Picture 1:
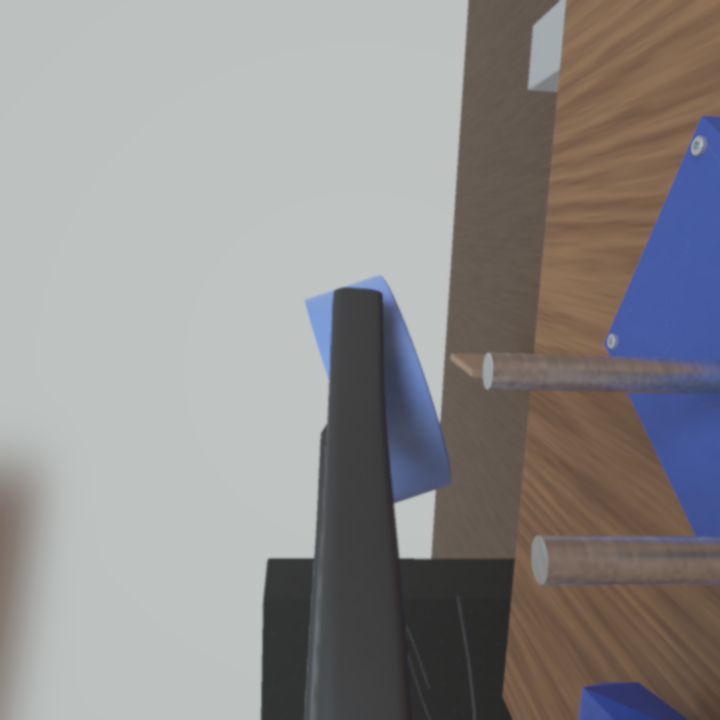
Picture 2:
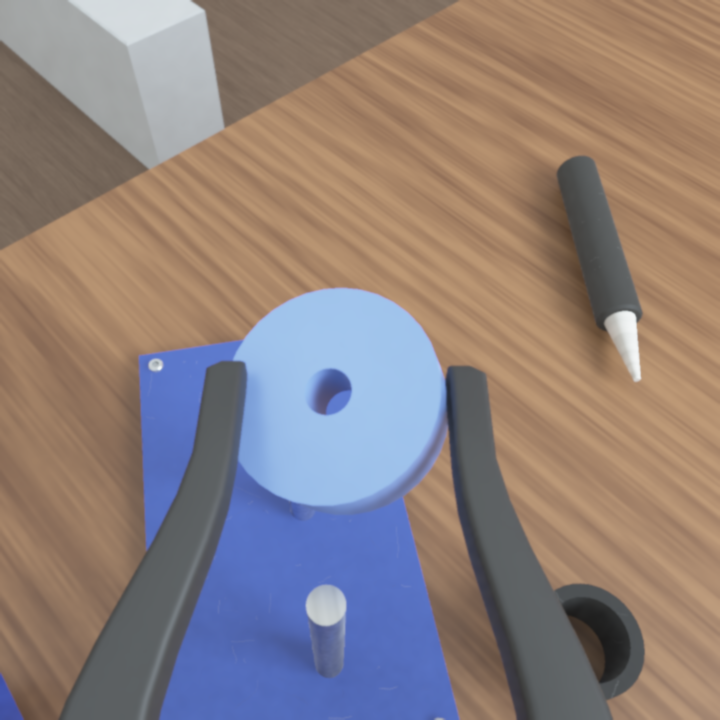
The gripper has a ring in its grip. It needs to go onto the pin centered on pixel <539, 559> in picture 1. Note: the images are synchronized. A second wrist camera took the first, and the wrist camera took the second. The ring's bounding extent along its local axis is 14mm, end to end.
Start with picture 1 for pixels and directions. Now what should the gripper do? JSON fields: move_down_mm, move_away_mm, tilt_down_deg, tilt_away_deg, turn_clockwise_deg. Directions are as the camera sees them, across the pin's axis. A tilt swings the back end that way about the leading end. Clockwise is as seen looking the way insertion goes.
{"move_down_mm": 29.3, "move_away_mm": -11.3, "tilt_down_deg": -19, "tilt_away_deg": -7, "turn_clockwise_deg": 0}
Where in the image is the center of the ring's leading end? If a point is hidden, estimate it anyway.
[413, 379]
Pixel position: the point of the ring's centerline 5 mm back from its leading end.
[386, 388]
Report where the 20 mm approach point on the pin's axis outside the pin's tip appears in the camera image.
[413, 559]
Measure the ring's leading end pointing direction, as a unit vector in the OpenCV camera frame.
[0.95, -0.32, 0.02]
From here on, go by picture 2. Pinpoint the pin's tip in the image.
[326, 604]
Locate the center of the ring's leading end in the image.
[347, 411]
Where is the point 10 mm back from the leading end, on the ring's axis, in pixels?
[333, 397]
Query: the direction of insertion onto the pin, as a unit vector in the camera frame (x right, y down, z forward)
[-0.03, 0.54, 0.84]
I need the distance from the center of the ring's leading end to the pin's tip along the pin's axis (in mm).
18.0 mm
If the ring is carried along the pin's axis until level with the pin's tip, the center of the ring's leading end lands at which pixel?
[346, 453]
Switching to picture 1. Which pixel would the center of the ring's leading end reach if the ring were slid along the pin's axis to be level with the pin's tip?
[513, 382]
